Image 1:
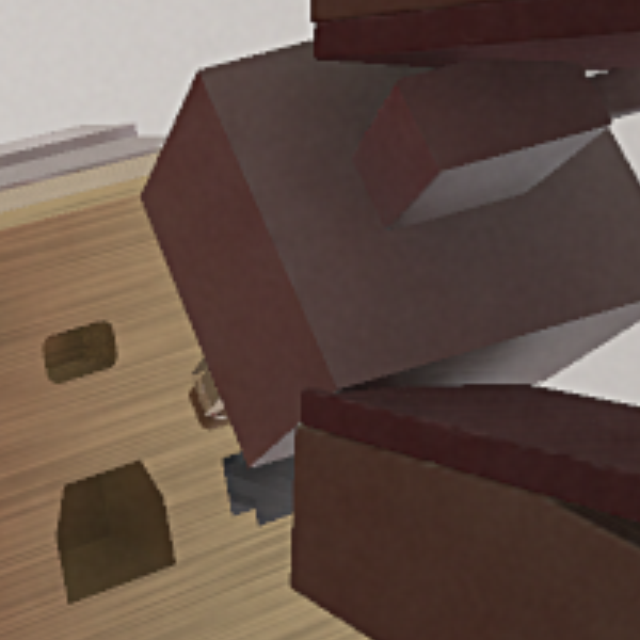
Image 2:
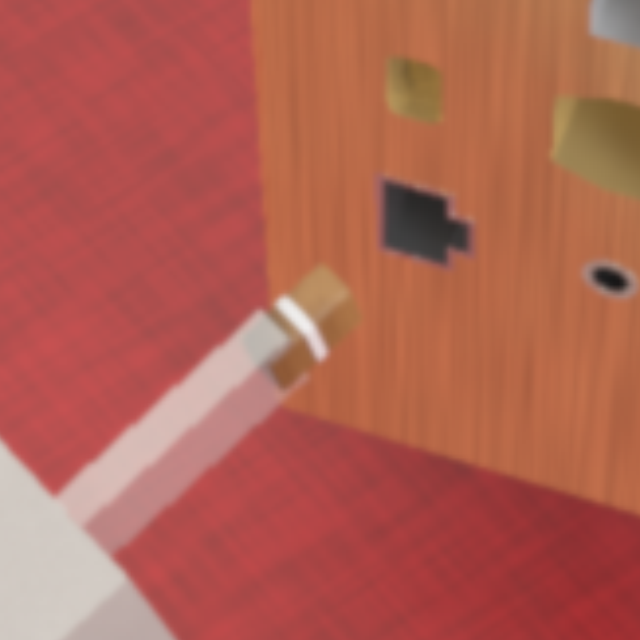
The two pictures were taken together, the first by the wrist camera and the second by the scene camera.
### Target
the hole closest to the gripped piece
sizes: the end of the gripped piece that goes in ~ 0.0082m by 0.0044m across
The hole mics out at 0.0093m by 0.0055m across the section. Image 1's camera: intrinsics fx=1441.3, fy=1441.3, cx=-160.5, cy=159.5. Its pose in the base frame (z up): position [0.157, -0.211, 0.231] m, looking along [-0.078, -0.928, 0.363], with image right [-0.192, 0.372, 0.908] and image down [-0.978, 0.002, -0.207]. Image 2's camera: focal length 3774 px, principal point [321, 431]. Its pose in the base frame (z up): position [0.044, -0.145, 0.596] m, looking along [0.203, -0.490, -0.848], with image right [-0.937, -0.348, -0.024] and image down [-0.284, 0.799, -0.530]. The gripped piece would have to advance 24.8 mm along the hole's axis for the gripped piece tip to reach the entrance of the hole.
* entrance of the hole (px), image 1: [80, 352]
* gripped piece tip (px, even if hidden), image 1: [233, 400]
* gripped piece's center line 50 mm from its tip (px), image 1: [419, 195]
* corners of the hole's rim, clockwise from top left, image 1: [39, 338], [111, 317], [119, 365], [49, 387]
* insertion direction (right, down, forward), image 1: [-0.37, 0.00, 0.93]
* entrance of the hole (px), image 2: [414, 90]
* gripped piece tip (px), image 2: [342, 291]
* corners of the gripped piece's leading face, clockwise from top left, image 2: [320, 261], [351, 291], [364, 321], [334, 291]
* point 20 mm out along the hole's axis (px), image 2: [341, 253]
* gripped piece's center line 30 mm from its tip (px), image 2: [99, 512]
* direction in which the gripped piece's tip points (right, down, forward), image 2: [0.73, -0.67, 0.10]
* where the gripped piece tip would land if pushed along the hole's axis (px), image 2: [433, 86]
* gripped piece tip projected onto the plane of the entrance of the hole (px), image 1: [94, 365]

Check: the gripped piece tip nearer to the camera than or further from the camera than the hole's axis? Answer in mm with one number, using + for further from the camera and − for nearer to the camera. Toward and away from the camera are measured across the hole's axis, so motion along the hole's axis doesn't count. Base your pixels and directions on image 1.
2.1

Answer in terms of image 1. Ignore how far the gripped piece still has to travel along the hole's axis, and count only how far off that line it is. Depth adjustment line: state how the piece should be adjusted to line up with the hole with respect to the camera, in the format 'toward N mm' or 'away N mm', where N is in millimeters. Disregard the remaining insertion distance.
toward 2.1 mm

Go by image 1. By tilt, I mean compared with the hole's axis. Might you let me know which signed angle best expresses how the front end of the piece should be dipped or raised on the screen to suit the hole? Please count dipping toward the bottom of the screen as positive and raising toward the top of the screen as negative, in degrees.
-18°

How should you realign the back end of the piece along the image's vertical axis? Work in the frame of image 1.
Tilt it down

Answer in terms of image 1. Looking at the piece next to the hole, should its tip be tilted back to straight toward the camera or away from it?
Its tip should be tilted back toward the camera.

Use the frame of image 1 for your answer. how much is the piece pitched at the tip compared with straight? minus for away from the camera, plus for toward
-28°

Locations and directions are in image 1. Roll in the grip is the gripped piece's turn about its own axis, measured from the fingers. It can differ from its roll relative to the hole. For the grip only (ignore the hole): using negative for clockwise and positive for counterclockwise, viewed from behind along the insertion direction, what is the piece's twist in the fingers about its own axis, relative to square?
18°

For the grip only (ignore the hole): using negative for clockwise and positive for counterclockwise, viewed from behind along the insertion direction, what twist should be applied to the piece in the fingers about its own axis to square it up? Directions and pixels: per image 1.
-18°
